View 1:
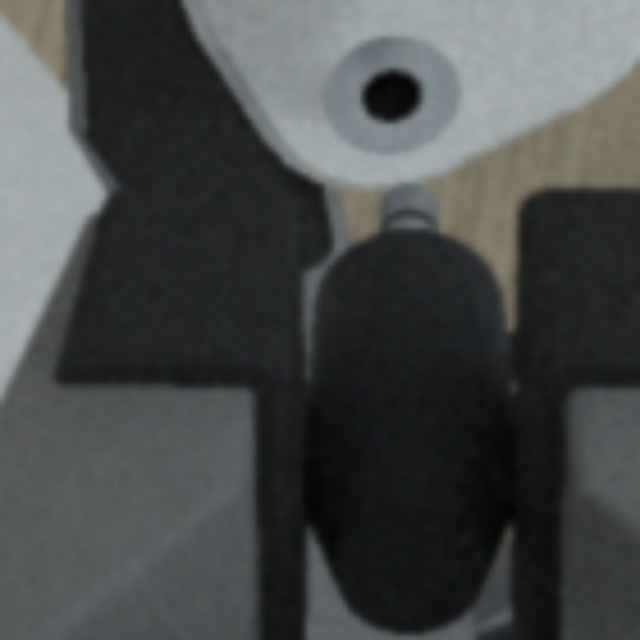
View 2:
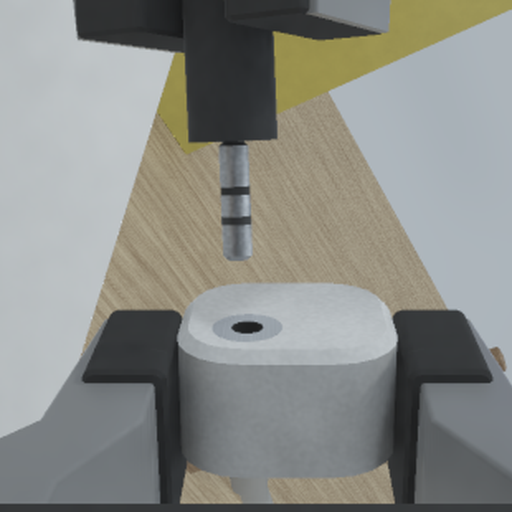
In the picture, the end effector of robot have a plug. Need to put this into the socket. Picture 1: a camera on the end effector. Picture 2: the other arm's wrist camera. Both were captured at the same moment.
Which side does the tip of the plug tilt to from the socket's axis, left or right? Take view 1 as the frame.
Right

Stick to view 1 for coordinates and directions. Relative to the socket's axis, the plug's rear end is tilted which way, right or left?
Left

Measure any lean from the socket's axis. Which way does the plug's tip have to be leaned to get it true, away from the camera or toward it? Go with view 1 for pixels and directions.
Toward

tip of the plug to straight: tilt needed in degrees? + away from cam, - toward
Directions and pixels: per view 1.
-10°

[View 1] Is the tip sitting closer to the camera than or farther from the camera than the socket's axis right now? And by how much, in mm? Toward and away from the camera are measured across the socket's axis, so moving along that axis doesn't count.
Farther, 2 mm

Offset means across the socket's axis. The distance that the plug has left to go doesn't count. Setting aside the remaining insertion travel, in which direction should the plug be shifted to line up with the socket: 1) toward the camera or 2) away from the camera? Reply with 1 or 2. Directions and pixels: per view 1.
1
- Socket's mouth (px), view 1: [392, 95]
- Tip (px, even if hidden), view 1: [409, 205]
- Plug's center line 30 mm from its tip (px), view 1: [409, 471]
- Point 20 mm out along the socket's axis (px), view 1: [433, 281]
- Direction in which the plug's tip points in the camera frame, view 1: [0.01, -0.34, 0.94]
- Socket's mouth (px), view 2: [247, 327]
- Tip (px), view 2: [238, 259]
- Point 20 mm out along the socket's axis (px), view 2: [245, 168]
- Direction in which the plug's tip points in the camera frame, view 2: [0.04, 1.00, 0.06]
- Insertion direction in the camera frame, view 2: [0.00, 0.97, 0.25]
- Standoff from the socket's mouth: 9 mm
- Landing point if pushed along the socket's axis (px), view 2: [239, 333]
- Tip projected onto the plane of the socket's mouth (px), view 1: [391, 123]
